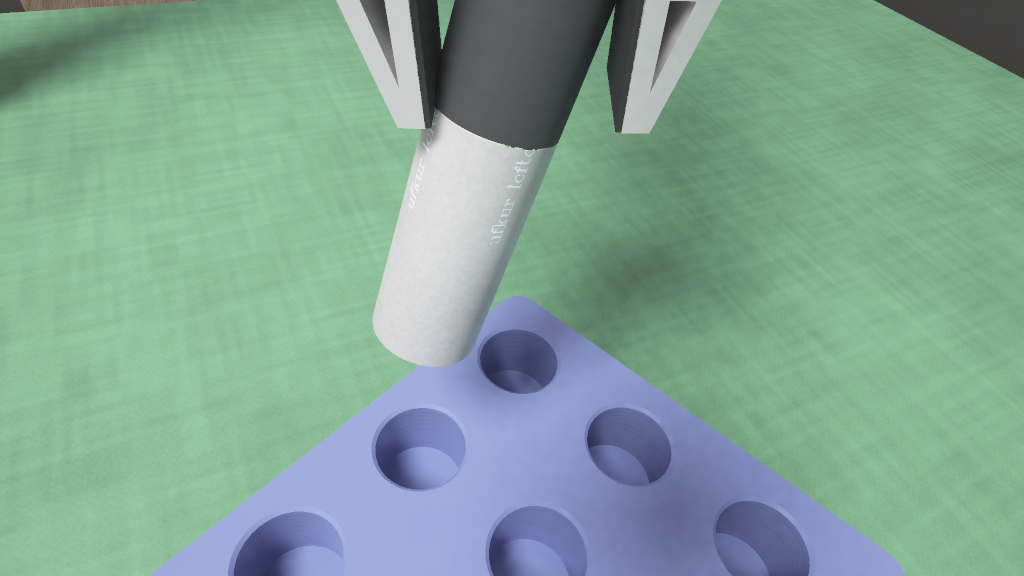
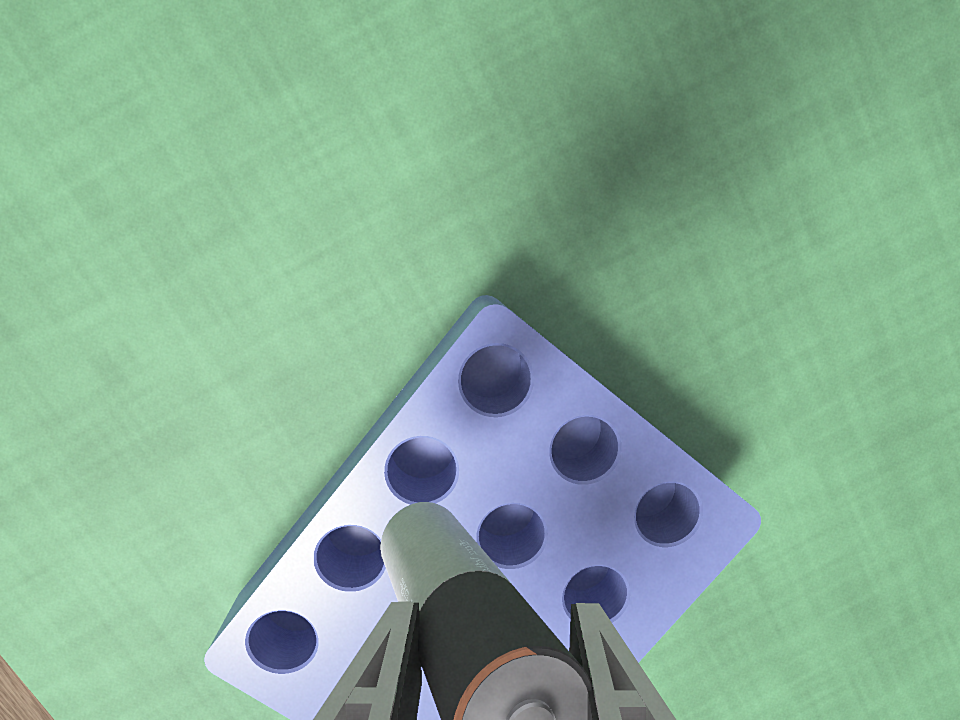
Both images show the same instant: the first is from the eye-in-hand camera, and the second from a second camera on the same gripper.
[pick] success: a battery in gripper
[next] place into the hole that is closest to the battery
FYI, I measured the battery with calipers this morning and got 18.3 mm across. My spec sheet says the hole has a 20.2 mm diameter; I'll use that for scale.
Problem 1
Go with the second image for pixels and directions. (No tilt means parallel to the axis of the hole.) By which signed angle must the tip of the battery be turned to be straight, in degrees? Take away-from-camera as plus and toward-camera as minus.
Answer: -9°
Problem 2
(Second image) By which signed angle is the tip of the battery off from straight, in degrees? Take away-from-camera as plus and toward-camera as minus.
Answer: +9°
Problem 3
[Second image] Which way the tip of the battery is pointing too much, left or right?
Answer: It points too much to the left.
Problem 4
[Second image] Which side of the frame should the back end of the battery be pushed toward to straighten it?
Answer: Left
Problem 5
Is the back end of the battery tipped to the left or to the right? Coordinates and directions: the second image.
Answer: right
